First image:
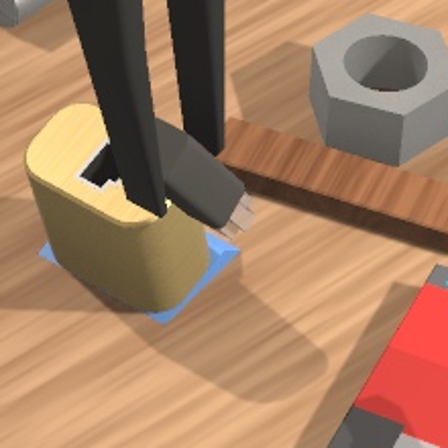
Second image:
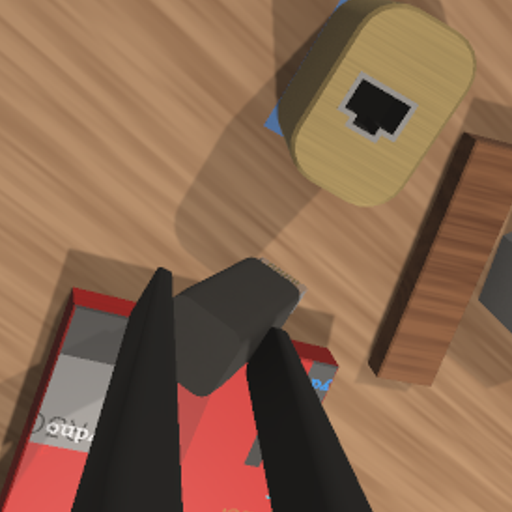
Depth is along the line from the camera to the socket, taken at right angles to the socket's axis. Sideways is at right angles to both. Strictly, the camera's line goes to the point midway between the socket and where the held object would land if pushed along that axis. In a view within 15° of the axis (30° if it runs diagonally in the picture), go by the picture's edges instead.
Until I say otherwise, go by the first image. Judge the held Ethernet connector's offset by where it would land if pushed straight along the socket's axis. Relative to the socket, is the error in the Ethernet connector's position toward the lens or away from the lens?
Toward the lens
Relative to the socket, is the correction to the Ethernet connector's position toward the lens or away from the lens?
Away from the lens
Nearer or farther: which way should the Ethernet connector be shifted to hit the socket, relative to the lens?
Farther
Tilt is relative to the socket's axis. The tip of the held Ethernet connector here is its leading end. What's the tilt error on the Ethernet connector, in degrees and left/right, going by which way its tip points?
16° right
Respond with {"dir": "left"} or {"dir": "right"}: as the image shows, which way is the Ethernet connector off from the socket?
{"dir": "right"}
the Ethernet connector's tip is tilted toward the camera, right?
no
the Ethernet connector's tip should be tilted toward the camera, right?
yes
